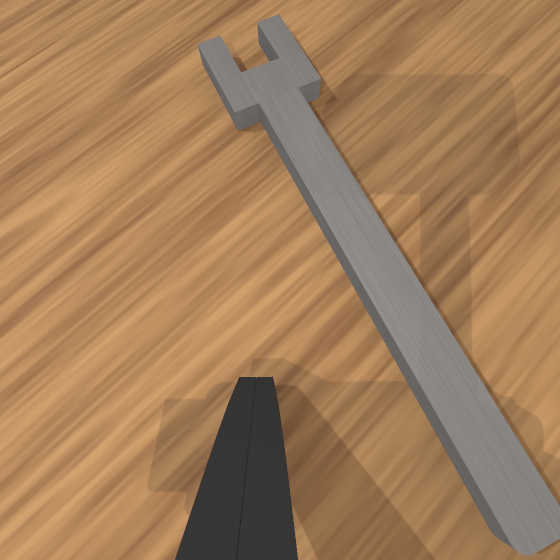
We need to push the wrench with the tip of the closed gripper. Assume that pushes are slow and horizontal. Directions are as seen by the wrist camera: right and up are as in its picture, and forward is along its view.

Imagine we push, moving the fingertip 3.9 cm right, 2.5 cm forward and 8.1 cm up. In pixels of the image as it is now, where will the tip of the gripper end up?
(352, 176)

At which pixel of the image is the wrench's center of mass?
(341, 211)

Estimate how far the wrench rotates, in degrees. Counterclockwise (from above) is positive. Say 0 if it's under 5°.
0

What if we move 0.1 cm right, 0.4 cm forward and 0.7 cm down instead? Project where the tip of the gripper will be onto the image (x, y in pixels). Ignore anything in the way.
(259, 405)

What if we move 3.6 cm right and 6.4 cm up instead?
(360, 206)
